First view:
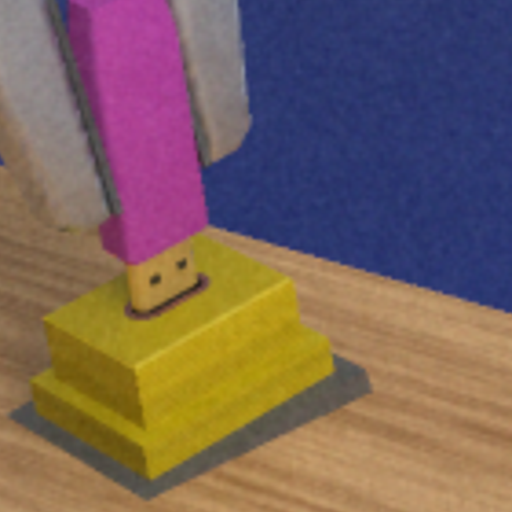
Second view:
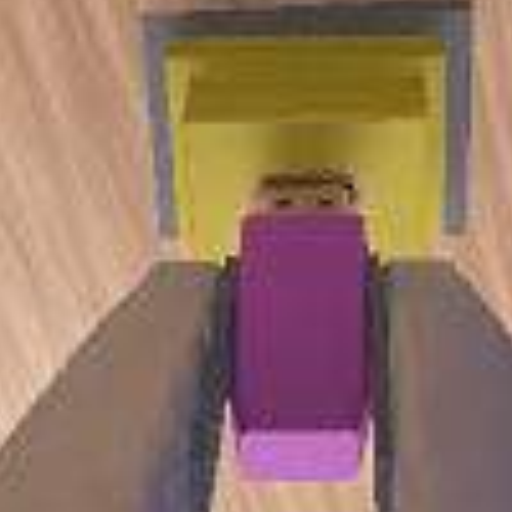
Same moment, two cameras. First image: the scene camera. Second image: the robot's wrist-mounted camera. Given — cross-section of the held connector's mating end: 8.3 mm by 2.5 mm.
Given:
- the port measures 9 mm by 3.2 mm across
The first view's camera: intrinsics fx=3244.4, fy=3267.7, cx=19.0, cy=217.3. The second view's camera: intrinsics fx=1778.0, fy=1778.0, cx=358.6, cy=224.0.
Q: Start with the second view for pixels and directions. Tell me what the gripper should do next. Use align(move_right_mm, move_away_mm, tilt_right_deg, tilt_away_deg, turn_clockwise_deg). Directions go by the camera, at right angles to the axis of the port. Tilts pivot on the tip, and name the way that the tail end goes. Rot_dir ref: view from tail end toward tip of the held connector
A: align(0.2, 0.1, 0, 0, 0)
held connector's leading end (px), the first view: x=165, y=295
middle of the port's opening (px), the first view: x=167, y=296
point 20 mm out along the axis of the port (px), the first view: x=138, y=132
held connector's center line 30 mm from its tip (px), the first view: x=122, y=45
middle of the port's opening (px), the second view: x=307, y=195
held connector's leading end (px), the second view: x=305, y=196
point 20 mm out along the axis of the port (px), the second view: x=303, y=324
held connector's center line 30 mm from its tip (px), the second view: x=300, y=401
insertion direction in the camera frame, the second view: [-0.01, -0.54, 0.84]
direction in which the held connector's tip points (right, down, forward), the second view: [-0.01, -0.54, 0.84]
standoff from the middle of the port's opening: 0.2 mm
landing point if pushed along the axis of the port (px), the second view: x=305, y=195
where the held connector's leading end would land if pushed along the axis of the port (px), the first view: x=165, y=296
